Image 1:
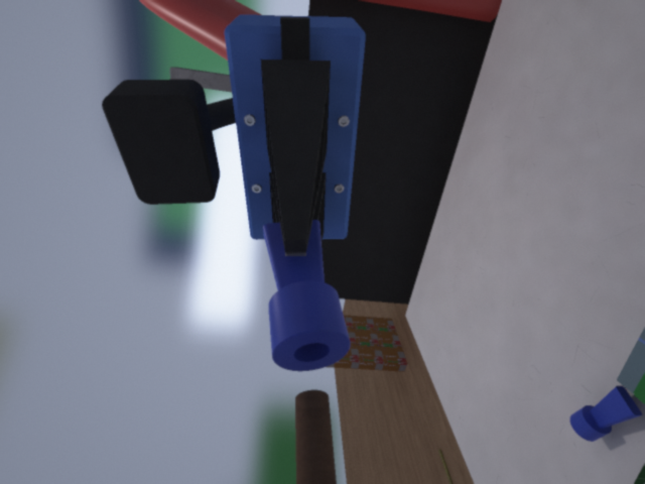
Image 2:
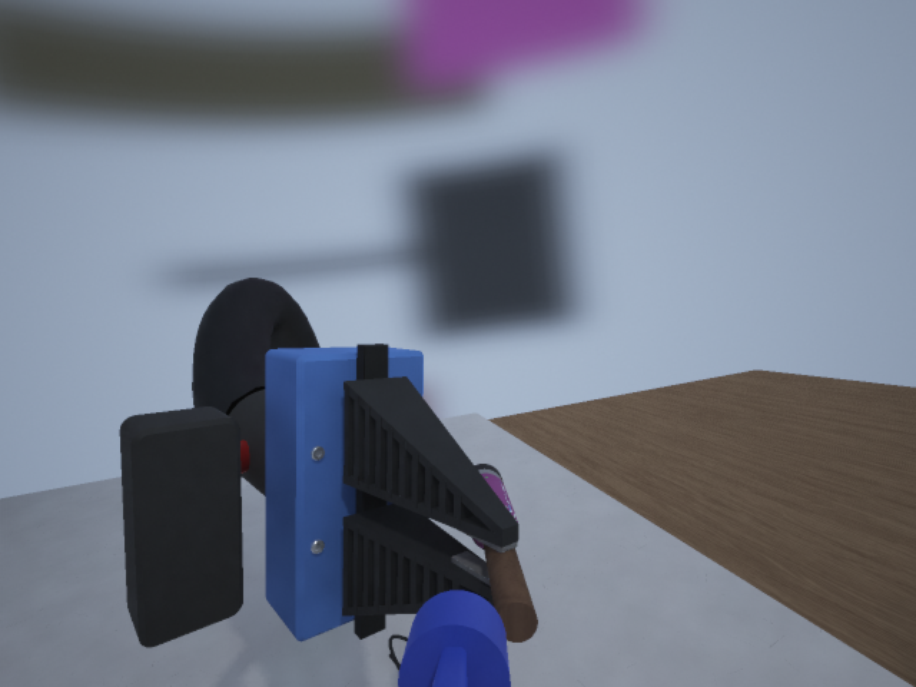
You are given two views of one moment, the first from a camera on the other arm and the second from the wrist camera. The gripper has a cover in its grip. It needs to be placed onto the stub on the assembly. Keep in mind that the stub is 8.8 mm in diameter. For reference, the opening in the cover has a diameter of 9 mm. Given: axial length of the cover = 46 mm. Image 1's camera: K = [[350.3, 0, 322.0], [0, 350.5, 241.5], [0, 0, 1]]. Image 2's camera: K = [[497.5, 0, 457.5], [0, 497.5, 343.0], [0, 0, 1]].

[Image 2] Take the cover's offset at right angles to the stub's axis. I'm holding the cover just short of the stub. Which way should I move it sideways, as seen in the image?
Right.
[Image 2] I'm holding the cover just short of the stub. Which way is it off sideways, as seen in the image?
Left.
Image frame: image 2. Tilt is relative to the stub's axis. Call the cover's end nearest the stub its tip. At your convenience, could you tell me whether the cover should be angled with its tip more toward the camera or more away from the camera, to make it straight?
Toward
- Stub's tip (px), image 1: (312, 398)
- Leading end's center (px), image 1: (311, 352)
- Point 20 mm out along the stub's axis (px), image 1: (308, 333)
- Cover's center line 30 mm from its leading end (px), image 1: (297, 264)
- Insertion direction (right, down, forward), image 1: [0.07, 0.64, -0.76]
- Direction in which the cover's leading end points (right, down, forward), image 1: [0.17, 0.69, -0.71]
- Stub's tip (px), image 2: (517, 622)
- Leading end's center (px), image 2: (458, 639)
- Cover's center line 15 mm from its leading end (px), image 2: (454, 683)
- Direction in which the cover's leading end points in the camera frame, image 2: [0.05, 0.08, 1.00]
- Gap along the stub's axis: 5.2 mm
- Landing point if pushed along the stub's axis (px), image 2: (457, 624)
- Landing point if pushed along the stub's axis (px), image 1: (313, 372)
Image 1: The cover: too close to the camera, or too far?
Too close
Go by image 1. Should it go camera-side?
No.
